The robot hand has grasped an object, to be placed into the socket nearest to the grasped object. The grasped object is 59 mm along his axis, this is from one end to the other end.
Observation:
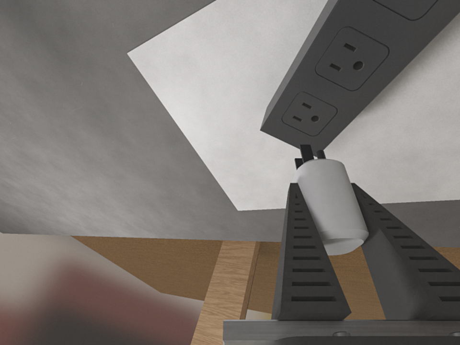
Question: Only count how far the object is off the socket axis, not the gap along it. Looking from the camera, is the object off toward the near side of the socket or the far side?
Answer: Near side
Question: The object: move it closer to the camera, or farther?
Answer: Farther
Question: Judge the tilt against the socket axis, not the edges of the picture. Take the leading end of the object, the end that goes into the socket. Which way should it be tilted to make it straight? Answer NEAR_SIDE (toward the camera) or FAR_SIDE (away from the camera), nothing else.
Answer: FAR_SIDE
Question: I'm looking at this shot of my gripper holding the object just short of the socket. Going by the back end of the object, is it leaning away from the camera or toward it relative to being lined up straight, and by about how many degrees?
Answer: Away from the camera, 9°
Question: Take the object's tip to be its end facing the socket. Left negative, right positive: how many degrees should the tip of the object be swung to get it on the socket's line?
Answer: 14°
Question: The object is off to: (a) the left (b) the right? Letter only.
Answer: b
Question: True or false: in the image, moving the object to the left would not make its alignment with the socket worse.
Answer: True
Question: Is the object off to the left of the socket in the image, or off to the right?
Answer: It's off to the right.
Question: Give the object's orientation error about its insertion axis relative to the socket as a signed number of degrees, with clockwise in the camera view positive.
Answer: -19°
